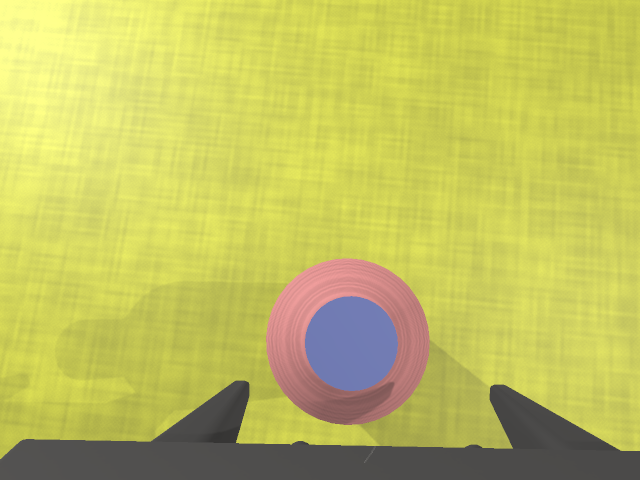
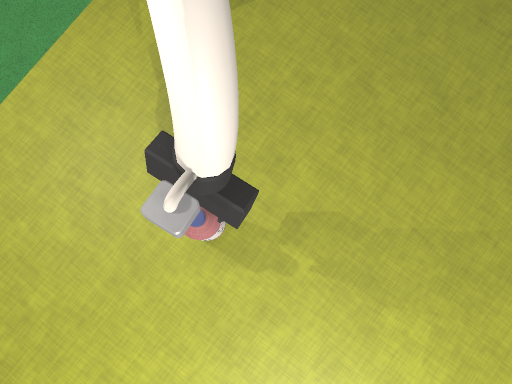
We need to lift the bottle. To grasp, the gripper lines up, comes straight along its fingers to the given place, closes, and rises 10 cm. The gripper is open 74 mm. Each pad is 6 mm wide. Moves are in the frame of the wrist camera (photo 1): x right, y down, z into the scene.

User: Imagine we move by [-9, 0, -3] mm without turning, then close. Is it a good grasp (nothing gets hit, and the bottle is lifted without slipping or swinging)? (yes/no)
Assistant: no
